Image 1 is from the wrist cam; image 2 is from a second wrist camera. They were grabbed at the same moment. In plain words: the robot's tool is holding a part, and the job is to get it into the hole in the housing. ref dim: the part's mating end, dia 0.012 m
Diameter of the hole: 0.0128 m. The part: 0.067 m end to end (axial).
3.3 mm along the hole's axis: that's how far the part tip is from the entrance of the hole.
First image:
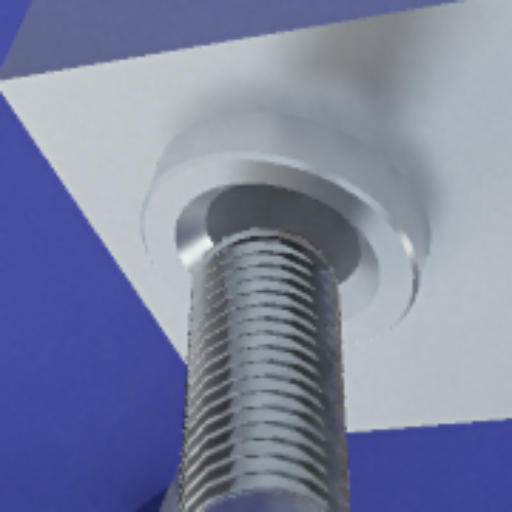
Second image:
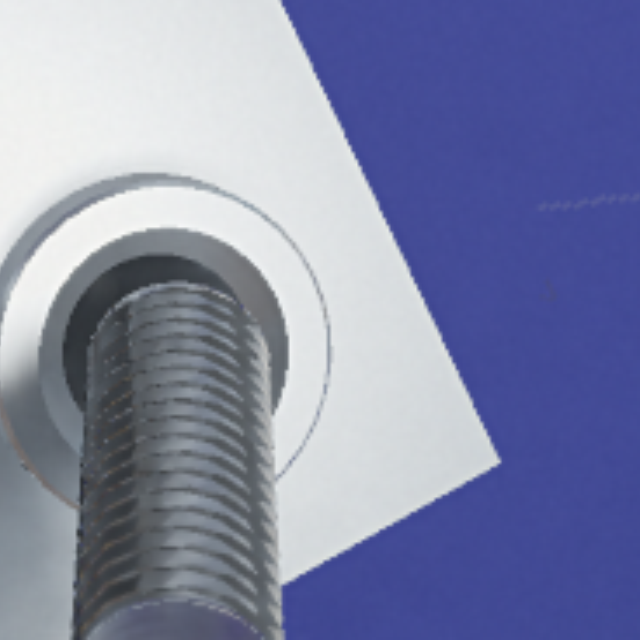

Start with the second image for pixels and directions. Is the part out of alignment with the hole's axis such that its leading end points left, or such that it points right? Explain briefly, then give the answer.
Leading end at (178, 359)
20 mm back along its center line: (177, 534)
If it were straight, that would be at (261, 414)
The difference has a component of 76.0 px left
At about 16.73 px/mm, that's 76.0 / 16.73 = 4.5 mm
Its rear end leans asin(4.5 / 20) = 13° that way, so its leading end points right
Answer: right

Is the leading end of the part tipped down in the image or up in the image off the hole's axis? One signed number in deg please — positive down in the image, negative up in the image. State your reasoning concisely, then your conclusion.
Leading end at (178, 359)
20 mm back along its center line: (177, 534)
If it were straight, that would be at (261, 414)
The difference has a component of 123.0 px down in the image
At about 17.34 px/mm, that's 123.0 / 17.34 = 7.1 mm
Its rear end leans asin(7.1 / 20) = 21° that way, so its leading end points up in the image
Answer: -21
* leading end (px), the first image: (265, 290)
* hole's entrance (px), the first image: (276, 256)
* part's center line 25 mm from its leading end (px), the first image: (264, 477)
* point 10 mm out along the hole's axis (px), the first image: (245, 355)
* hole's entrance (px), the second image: (164, 356)
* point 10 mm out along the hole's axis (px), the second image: (202, 381)
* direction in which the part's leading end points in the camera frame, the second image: [0.04, -0.31, 0.95]
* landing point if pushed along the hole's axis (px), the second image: (166, 351)
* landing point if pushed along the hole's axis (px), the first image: (275, 259)
